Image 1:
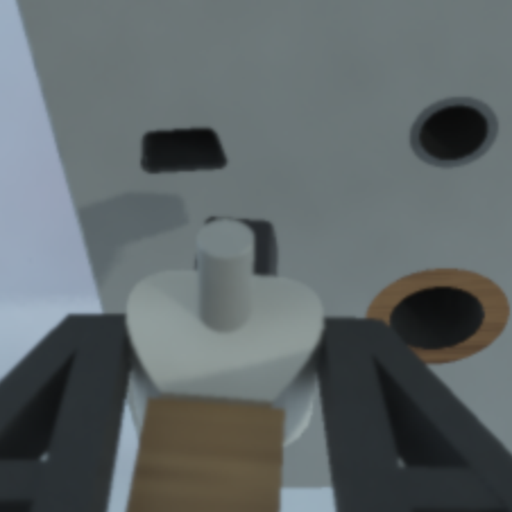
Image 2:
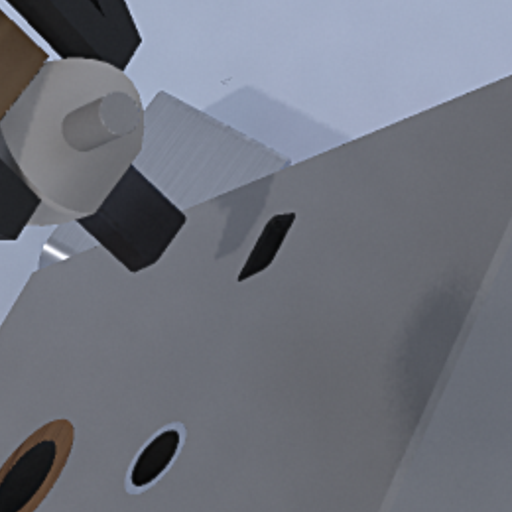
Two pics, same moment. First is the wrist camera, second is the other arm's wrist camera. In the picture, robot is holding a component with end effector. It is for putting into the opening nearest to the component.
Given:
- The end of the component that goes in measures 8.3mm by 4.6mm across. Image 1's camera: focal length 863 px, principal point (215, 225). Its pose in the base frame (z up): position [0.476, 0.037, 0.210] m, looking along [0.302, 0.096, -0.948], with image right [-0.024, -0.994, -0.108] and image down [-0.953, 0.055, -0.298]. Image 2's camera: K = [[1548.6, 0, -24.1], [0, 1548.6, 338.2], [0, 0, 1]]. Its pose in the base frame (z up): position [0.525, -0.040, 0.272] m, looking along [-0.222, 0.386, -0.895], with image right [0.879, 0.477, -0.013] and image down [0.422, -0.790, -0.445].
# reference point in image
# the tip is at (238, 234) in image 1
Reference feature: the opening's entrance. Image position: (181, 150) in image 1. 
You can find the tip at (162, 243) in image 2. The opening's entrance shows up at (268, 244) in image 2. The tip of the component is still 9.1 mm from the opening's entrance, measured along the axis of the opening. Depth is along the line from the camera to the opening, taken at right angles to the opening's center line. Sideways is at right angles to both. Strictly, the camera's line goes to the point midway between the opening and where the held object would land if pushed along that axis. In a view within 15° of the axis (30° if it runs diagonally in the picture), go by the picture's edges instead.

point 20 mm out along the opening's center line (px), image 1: (167, 282)
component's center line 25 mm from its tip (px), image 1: (213, 444)
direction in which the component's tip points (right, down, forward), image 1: [0.10, -0.66, 0.74]
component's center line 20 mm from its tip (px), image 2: (29, 118)
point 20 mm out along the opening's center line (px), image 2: (134, 129)
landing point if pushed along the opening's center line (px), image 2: (222, 293)
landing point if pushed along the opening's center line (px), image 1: (240, 179)

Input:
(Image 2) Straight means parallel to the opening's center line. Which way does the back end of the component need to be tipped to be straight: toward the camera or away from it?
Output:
The back end needs to be tipped toward the camera.

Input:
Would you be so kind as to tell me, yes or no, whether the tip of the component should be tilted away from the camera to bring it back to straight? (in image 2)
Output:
Yes

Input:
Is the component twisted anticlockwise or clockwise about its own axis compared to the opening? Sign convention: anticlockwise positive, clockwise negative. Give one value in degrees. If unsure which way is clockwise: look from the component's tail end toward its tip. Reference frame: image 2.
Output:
-6

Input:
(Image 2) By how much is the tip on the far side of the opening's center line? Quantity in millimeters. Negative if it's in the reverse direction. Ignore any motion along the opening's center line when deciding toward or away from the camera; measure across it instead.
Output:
+1

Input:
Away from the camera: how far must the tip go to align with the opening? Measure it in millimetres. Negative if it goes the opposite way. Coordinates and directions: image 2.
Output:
-1
